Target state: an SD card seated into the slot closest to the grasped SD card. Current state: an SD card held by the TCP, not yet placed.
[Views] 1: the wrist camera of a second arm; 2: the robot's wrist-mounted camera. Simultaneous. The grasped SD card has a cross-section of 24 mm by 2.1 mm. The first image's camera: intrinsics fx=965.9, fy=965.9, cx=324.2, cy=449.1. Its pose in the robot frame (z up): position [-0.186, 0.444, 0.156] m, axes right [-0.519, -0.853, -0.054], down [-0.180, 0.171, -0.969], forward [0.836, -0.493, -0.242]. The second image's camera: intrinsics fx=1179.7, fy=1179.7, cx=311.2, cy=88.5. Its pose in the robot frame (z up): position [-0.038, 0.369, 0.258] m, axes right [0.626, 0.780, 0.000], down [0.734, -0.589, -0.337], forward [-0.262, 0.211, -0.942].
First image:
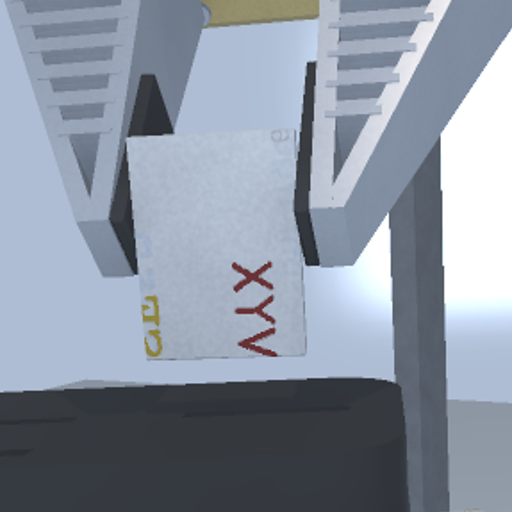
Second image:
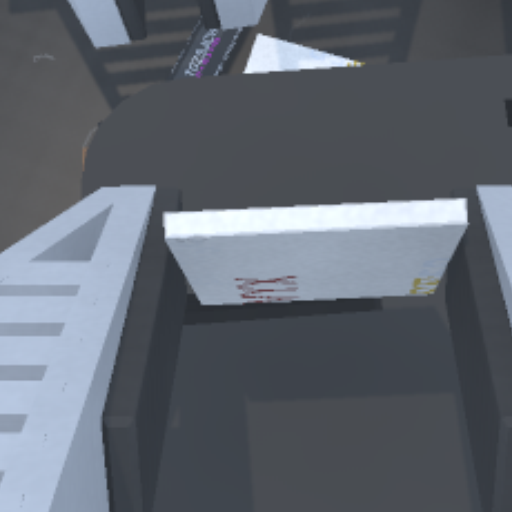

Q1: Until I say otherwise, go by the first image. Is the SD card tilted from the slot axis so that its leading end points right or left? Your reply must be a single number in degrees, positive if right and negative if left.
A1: 0
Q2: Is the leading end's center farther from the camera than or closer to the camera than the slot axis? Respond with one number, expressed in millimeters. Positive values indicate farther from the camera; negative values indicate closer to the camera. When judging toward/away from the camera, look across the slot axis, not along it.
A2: +1
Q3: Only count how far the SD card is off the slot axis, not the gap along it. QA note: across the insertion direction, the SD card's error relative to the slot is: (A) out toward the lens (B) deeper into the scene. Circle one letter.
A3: B
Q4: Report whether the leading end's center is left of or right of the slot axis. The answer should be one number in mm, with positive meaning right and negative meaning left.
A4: -5
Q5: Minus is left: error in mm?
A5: -5 mm
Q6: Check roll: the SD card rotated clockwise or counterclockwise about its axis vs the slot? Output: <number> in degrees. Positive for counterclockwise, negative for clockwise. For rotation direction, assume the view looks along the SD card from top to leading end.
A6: -2
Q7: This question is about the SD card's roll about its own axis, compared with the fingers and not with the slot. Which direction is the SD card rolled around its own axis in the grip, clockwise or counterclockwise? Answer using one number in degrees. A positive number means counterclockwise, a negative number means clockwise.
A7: +3
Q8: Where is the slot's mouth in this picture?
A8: (266, 411)
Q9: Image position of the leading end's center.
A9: (226, 357)
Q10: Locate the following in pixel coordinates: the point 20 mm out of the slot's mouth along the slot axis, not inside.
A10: (256, 277)
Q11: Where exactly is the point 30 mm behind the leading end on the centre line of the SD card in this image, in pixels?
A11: (211, 147)
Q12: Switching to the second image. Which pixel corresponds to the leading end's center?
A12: (317, 290)
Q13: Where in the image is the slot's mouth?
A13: (267, 303)
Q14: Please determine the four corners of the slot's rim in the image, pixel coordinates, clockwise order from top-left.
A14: (153, 296), (379, 279), (382, 310), (154, 327)
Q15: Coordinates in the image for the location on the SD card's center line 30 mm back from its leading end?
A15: (315, 223)
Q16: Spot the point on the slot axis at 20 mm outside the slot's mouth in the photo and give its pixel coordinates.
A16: (260, 268)
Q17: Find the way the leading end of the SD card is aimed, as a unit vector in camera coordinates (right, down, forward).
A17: [0.01, 0.34, 0.94]
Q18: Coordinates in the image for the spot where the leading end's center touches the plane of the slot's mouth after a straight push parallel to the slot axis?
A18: (316, 303)
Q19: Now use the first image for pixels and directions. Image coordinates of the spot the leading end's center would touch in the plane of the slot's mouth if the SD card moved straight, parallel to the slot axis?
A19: (231, 412)
